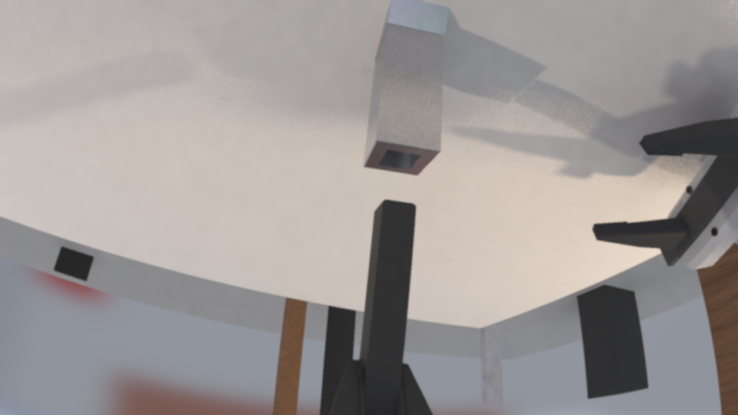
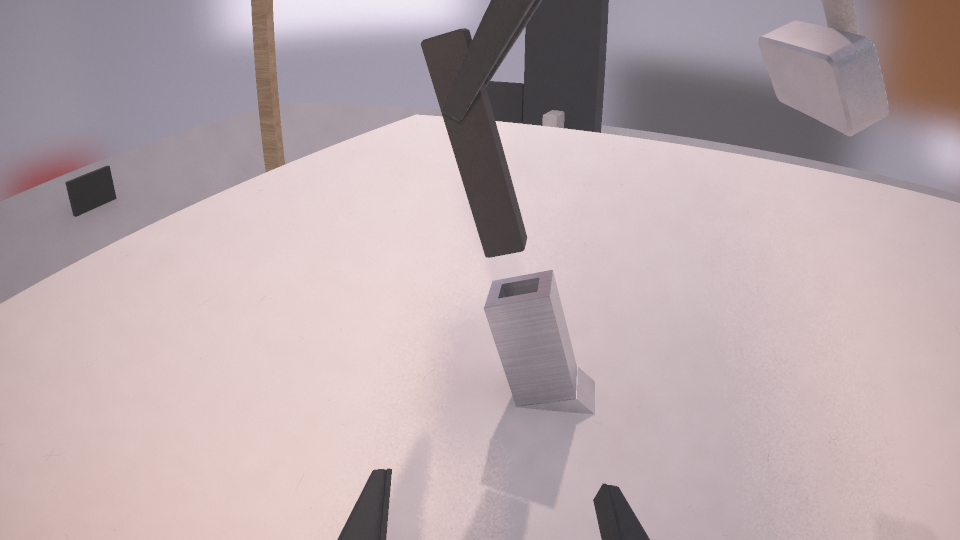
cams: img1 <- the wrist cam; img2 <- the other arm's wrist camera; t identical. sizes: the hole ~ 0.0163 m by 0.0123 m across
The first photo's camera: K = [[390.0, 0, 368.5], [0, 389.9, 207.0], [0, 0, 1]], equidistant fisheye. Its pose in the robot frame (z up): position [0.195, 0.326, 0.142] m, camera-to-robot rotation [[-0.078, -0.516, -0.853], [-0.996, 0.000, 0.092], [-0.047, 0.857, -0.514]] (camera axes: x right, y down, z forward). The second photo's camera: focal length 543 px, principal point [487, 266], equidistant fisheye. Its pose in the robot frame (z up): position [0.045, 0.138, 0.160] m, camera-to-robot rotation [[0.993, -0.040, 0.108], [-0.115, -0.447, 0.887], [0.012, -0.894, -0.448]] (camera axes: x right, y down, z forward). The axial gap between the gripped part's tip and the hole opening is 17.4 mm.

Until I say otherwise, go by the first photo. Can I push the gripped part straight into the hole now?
Yes. It's lined up and straight, so guide it straight in.
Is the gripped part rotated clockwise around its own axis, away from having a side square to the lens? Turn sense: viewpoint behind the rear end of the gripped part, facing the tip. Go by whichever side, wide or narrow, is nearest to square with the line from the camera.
yes
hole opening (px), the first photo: [399, 160]
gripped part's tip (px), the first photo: [394, 205]
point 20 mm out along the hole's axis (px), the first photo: [394, 213]
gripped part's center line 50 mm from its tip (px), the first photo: [381, 348]
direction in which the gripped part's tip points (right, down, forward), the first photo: [0.10, -0.96, 0.25]
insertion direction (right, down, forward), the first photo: [0.10, -0.96, 0.25]
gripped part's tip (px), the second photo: [507, 249]
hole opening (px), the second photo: [519, 287]
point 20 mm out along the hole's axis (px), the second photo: [506, 243]
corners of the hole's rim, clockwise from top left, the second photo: [501, 284], [539, 277], [537, 291], [497, 298]
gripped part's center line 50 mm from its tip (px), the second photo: [472, 127]
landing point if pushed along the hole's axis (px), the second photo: [518, 287]
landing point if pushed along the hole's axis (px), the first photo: [398, 160]
